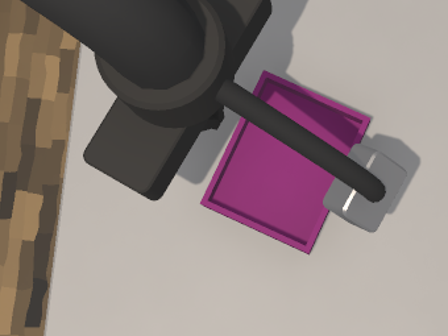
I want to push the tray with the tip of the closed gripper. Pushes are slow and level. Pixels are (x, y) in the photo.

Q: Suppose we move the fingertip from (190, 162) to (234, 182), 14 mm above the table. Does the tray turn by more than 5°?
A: Yes.

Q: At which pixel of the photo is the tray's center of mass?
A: (286, 163)
